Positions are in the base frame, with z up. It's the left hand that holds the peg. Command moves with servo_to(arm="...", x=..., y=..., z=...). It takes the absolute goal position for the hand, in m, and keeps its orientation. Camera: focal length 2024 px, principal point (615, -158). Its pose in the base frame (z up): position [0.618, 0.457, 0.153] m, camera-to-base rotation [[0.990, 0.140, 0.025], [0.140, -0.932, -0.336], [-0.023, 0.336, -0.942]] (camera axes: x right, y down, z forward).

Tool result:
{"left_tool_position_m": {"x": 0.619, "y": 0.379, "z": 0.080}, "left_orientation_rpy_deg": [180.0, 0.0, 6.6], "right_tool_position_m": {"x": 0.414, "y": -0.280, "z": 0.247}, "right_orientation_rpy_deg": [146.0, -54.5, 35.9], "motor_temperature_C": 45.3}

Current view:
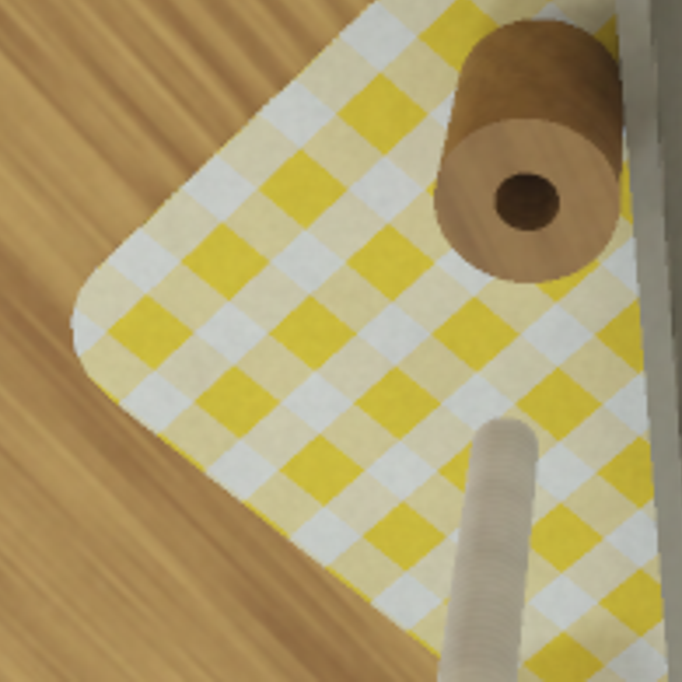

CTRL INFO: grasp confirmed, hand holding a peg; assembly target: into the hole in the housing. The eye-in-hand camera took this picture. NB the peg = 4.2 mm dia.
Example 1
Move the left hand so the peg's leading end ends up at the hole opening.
servo_to(arm="left", x=0.618, y=0.379, z=0.050)
